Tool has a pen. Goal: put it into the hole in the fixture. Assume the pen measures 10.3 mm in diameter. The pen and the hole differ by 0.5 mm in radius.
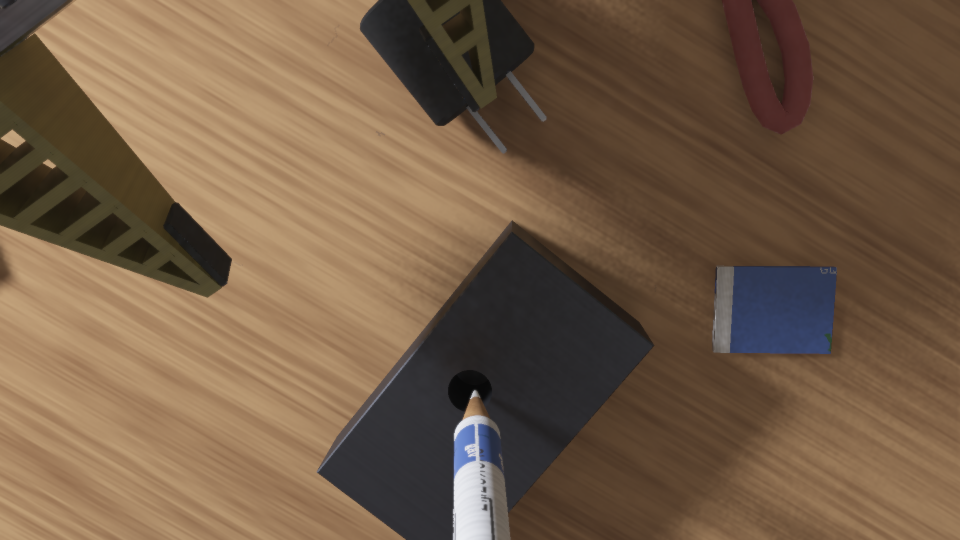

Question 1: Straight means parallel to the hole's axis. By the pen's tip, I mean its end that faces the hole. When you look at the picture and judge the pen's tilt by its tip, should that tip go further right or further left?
The tip should go further right.
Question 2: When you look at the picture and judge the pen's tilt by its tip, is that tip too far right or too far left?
The tip is too far left.
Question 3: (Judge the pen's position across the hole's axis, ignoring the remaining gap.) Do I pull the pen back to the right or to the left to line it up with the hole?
left
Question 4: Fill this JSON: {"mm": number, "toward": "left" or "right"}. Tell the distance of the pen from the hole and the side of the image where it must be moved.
{"mm": 1.4, "toward": "left"}
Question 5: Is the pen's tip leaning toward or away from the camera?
It's leaning toward the camera.
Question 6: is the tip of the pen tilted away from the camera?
no
